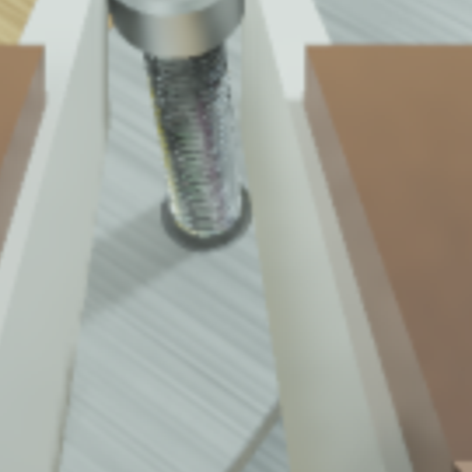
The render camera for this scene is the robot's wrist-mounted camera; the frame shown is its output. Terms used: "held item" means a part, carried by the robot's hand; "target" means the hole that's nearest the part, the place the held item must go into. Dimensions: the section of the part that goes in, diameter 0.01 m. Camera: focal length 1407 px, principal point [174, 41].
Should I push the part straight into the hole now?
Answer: Yes. It's lined up and straight, so push it straight in.
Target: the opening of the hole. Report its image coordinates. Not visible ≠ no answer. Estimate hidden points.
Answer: [206, 210]
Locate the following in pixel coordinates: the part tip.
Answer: [206, 206]
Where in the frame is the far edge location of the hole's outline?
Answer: [202, 177]
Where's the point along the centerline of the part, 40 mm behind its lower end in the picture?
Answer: [184, 46]
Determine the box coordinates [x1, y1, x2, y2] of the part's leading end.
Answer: [172, 176, 240, 237]
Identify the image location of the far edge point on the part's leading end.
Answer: [202, 176]
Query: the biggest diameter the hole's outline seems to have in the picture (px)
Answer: 77 px
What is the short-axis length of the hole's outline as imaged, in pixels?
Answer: 68 px
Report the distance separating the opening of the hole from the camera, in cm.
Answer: 19.9 cm
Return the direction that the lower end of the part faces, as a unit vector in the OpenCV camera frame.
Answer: [0.08, 0.56, 0.82]
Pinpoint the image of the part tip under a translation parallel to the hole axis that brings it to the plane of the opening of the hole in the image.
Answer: [206, 210]
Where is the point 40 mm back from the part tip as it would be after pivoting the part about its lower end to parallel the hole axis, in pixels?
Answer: [187, 45]
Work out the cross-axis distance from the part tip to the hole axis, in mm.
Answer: 0.1 mm
